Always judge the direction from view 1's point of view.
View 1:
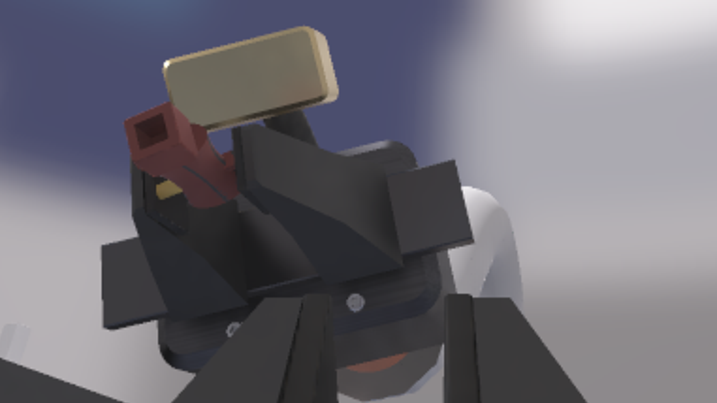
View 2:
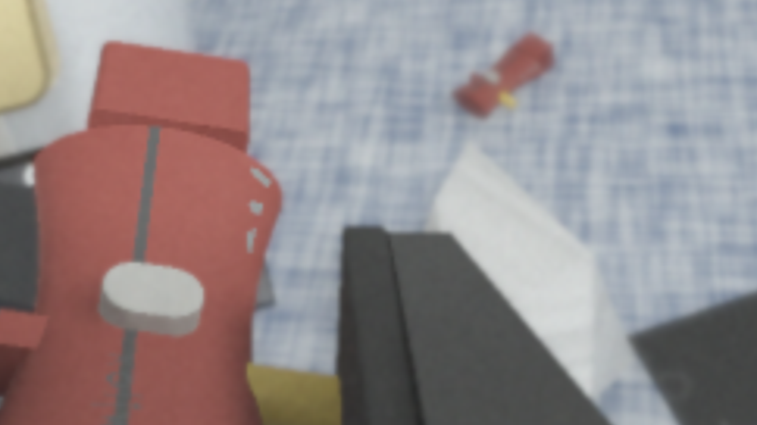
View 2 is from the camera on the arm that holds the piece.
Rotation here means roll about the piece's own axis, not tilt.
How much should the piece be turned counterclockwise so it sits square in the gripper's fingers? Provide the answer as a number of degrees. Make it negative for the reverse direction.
-9.8
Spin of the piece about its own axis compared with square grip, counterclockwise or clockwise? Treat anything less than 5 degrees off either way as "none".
Counterclockwise
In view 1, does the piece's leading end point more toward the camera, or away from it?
Toward
